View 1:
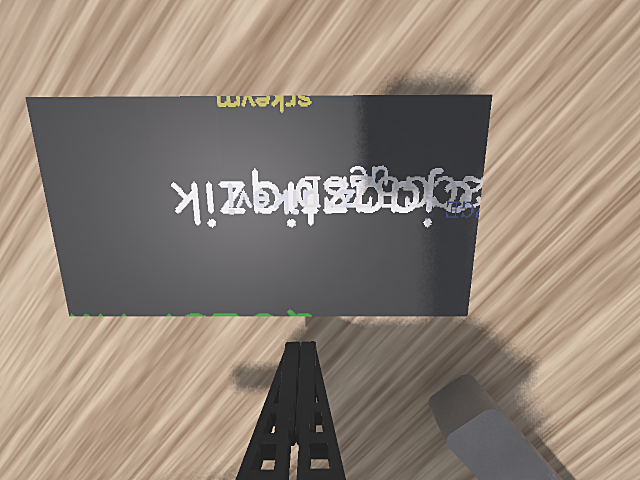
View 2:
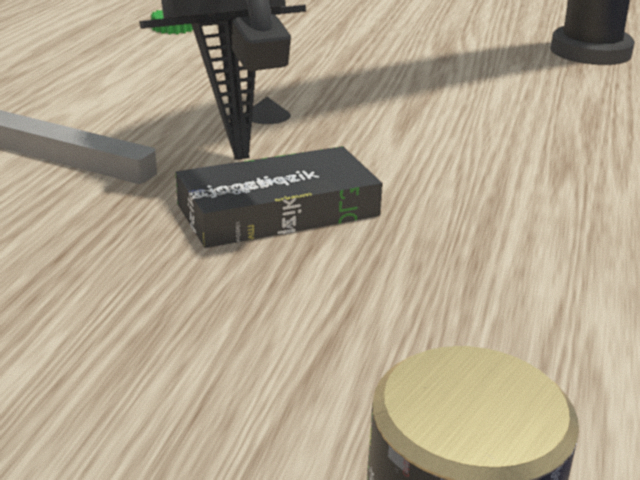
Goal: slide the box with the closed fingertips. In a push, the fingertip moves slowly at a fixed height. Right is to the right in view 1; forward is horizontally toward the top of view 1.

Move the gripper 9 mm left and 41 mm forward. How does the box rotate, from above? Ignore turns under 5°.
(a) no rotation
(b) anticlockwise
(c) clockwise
a

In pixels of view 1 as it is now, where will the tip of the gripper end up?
(271, 239)

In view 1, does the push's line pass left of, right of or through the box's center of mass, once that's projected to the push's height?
Through it

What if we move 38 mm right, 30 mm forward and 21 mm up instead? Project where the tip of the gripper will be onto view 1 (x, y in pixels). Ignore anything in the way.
(431, 293)
